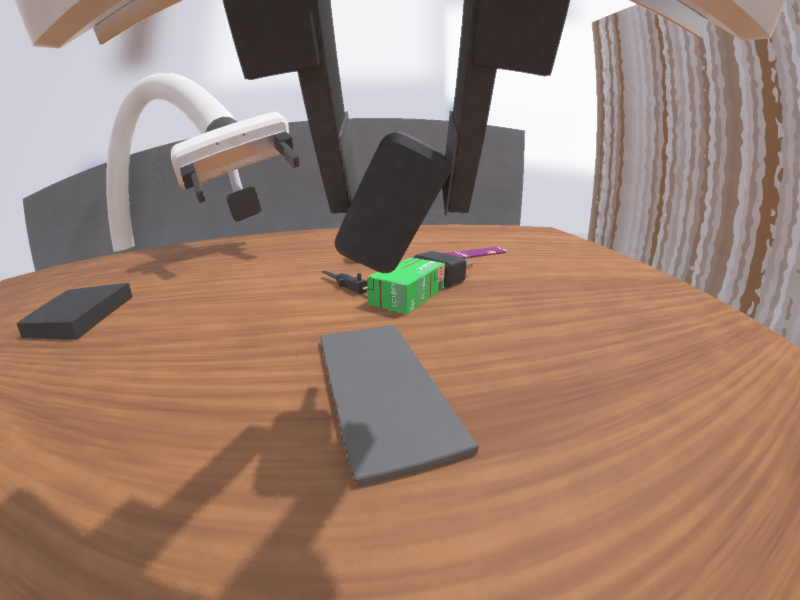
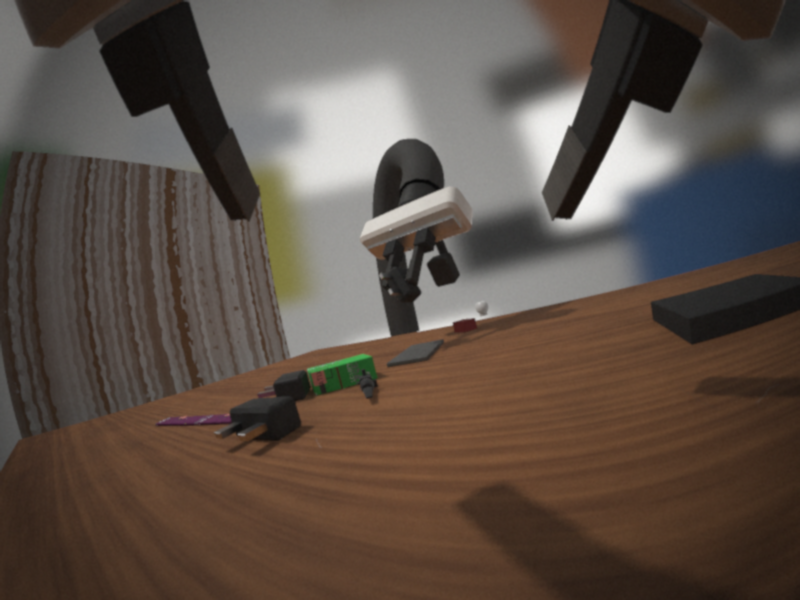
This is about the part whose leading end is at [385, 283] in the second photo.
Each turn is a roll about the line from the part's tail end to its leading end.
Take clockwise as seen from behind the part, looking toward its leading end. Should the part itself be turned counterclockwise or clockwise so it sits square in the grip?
Counterclockwise
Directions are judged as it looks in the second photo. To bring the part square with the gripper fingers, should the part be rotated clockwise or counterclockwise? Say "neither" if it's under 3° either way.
Clockwise
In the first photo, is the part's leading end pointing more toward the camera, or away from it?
Away
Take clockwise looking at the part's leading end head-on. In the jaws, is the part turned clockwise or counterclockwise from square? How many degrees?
Counterclockwise, 27.1°
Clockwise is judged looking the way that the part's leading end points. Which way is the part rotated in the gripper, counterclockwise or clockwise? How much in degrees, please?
Clockwise, 27.1°
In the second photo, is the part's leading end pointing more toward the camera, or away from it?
Toward
